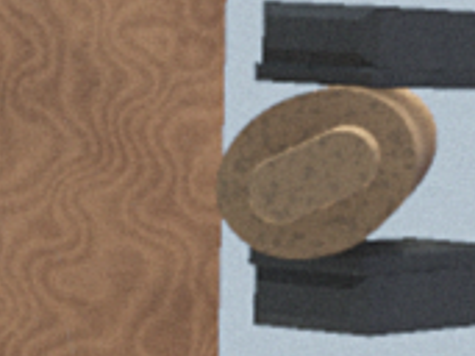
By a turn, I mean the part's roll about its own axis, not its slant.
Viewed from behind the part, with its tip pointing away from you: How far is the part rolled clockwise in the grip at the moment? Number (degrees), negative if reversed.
28
